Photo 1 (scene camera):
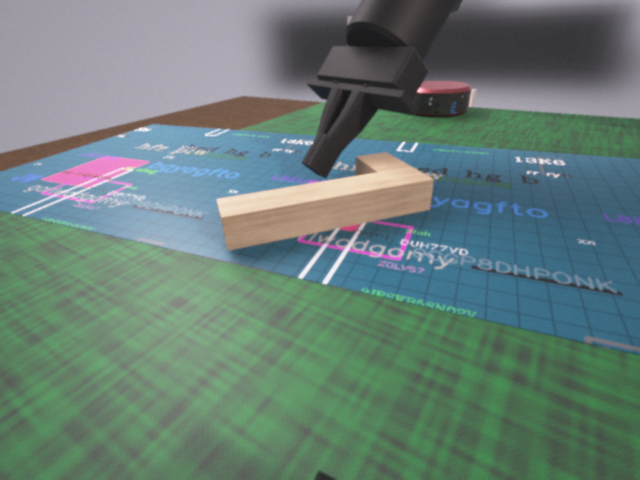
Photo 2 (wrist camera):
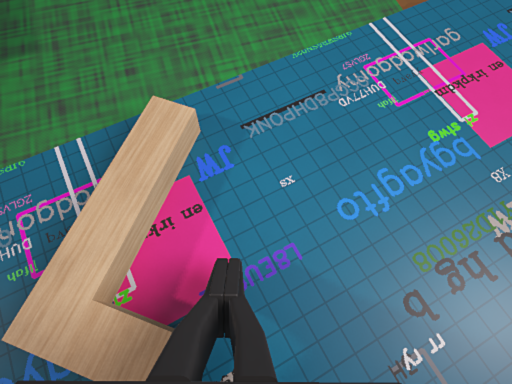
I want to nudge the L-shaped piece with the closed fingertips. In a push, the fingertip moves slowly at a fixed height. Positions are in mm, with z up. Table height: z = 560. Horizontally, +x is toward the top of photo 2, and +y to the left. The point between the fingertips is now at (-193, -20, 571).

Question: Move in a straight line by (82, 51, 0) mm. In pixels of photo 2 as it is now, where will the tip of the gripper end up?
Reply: (146, 134)

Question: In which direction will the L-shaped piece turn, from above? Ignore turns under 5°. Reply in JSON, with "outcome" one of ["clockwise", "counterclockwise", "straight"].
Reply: {"outcome": "counterclockwise"}

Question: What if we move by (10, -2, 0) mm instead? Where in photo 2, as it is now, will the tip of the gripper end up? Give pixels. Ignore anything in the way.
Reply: (232, 256)

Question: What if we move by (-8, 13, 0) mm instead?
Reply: (201, 293)

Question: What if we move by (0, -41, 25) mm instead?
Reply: (321, 269)
